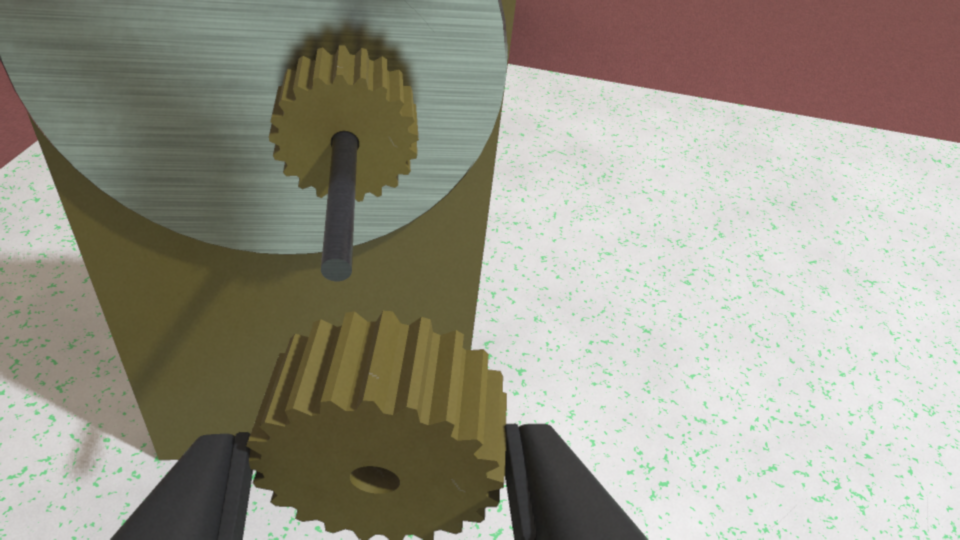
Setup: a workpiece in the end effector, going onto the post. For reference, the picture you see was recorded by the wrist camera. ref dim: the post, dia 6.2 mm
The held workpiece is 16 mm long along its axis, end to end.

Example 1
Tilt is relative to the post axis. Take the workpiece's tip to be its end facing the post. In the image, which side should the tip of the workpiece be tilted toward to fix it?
Left
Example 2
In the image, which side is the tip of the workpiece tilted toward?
Right
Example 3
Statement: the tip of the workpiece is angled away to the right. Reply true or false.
true
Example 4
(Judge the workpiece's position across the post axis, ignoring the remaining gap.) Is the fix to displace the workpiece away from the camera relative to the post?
Yes
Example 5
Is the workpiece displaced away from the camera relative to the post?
No
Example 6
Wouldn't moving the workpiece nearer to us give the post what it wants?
No
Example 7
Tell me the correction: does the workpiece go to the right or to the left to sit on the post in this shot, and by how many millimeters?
To the left, 10.3 millimeters
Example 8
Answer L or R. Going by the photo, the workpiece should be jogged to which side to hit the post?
L
